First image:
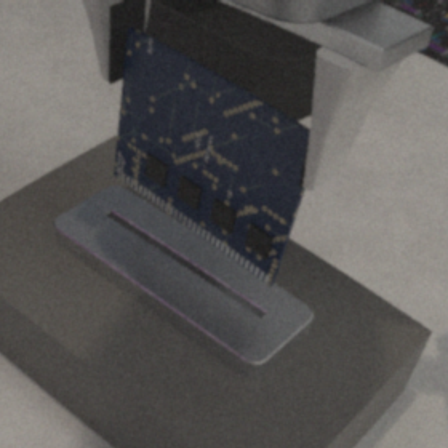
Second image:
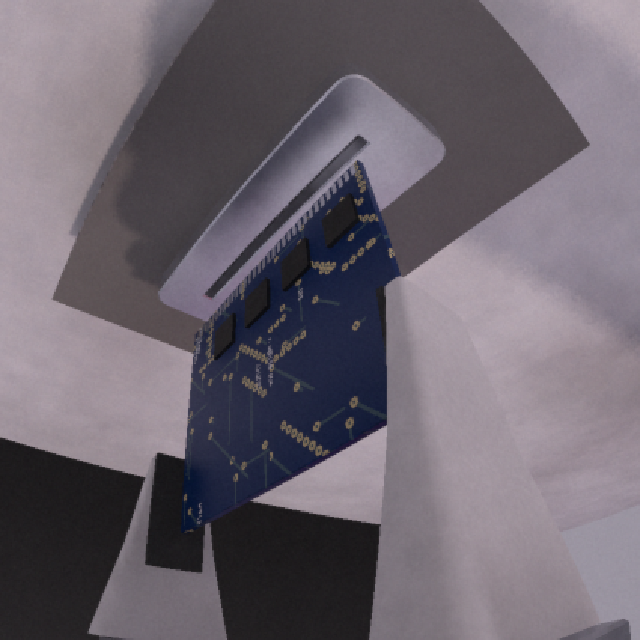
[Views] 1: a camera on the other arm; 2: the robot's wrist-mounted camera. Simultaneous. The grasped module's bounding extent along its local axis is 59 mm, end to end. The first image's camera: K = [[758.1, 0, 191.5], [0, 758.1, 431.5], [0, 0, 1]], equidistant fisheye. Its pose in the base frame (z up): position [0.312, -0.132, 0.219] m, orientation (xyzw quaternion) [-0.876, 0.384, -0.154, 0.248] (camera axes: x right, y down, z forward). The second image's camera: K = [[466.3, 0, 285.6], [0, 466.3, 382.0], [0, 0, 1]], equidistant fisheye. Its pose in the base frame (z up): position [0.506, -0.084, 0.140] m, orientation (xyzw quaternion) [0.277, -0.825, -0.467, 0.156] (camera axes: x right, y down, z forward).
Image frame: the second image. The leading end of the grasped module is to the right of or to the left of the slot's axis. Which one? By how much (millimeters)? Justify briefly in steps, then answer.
Leading end at (265, 259), slot at (273, 228)
Gap along the axis ≈ 13.6 mm
Pushed straight in, it lands at (267, 224)
Its miss has a component of 6.5 px to the left
Scale that way ≈ 3.76 px/mm
Offset = 6.5 / 3.76 = 1.7 mm
Answer: left, 1.7 mm
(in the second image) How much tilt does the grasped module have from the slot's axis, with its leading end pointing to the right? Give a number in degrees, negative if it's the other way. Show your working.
Leading end at (265, 259)
50 mm back along its center line: (269, 443)
If it were straight, that would be at (258, 450)
The difference has a component of 10.8 px to the right
At about 5.48 px/mm, that's 10.8 / 5.48 = 2.0 mm
Its rear end leans asin(2.0 / 50) = 2° that way, so its leading end points to the left
Answer: -2
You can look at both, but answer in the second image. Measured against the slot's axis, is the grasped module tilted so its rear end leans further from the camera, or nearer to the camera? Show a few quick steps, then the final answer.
Leading end at (265, 259)
50 mm back along its center line: (269, 443)
If it were straight, that would be at (258, 450)
The difference has a component of 7.1 px nearer to the camera
At about 2.14 px/mm, that's 7.1 / 2.14 = 3.3 mm
Its rear end leans asin(3.3 / 50) = 4° that way, so its leading end points further from the camera
Answer: nearer
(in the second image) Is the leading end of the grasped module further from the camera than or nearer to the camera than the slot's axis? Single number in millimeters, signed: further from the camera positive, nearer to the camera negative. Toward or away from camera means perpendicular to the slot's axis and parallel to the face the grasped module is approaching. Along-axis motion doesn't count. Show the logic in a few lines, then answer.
The second image: leading end at (265, 259), slot at (273, 228)
The first image: leading end at (189, 226), slot at (181, 259)
Let g be the gap along the axis, d the offset away from the second image's camera, and s the offset to the right in the second image
s ≈ -1.7 mm
In the second image it looks 7.7 mm out along the axis: 0.64 g + 0.76 d + 0.01 s = 7.7
In the first image it looks 1.4 mm across the axis (right is positive): -1.0 d - 0.07 s = 1.4
Solving: g = 13.6 mm, d = -1.3 mm
Answer: -1.3
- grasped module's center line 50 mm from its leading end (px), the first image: (214, 101)
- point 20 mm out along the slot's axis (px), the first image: (186, 214)
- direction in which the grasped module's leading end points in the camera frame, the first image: [-0.14, 0.51, 0.85]
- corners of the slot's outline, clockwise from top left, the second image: (358, 136), (368, 143), (212, 299), (204, 295)
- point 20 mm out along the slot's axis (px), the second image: (271, 282)
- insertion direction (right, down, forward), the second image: [0.00, -0.86, 0.52]
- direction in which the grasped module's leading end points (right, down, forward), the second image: [-0.04, -0.82, 0.57]
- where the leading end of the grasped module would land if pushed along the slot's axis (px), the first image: (186, 256)
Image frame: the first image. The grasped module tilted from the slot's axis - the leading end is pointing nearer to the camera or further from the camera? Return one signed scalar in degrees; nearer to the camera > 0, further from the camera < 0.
-3
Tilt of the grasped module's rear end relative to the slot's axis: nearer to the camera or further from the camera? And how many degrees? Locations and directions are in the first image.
nearer, 3°
